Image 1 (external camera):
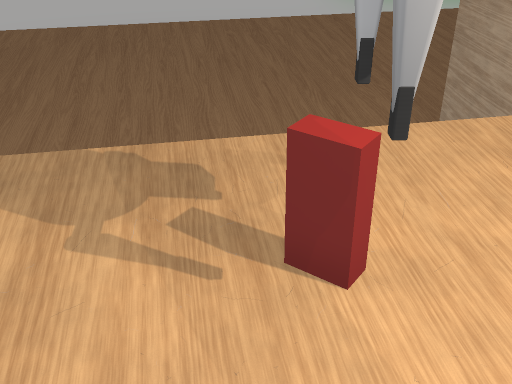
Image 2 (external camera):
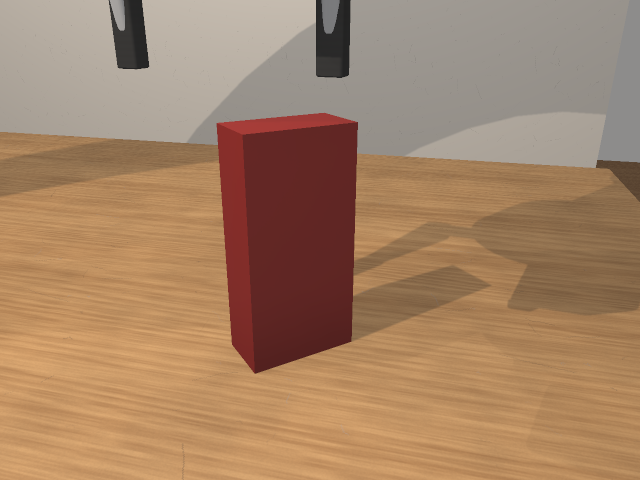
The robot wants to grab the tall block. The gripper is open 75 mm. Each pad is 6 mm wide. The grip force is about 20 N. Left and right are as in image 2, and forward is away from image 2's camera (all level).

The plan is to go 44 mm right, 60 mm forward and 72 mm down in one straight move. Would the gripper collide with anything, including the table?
No.
